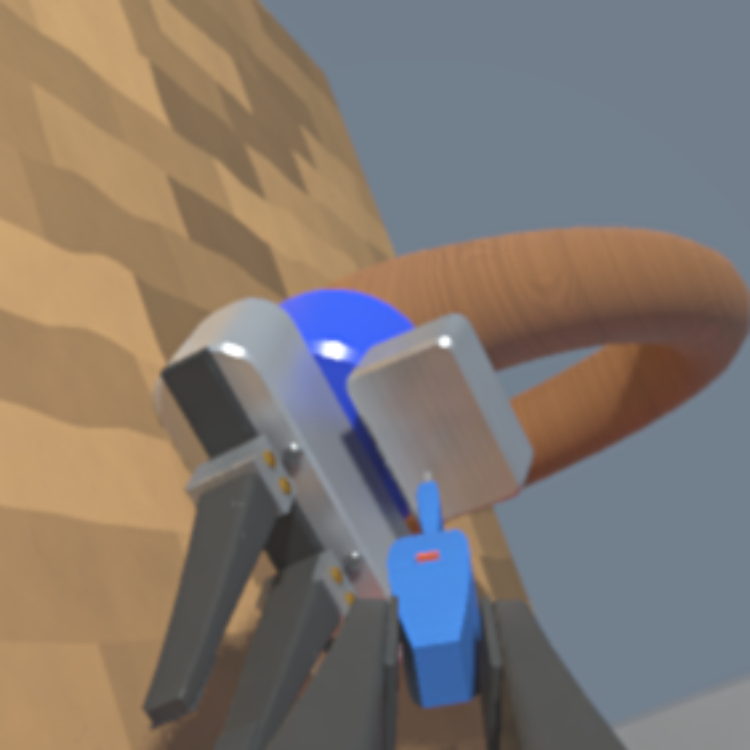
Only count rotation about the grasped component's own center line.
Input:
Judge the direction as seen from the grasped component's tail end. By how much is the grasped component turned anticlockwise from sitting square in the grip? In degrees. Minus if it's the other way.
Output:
10
